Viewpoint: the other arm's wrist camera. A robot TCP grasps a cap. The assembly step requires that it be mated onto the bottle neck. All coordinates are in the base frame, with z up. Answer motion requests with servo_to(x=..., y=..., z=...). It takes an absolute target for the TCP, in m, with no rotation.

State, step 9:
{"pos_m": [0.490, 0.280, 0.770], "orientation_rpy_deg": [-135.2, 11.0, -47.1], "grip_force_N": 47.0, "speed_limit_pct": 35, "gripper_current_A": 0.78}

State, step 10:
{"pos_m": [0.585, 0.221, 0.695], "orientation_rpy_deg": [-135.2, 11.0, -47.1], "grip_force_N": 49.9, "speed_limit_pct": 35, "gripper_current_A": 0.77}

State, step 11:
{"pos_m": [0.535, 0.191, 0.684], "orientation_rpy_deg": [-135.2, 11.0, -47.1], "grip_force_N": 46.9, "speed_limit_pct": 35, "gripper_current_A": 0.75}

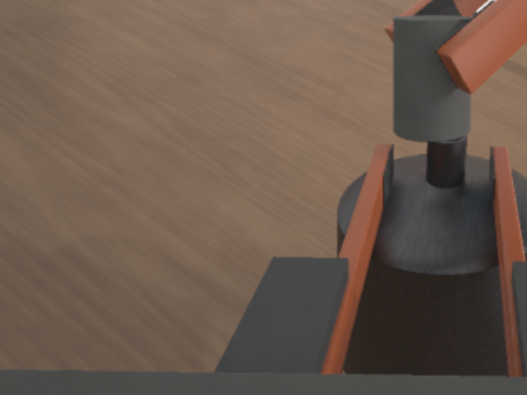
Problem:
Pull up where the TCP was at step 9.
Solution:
[0.490, 0.280, 0.770]
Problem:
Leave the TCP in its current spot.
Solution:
servo_to(x=0.535, y=0.191, z=0.684)
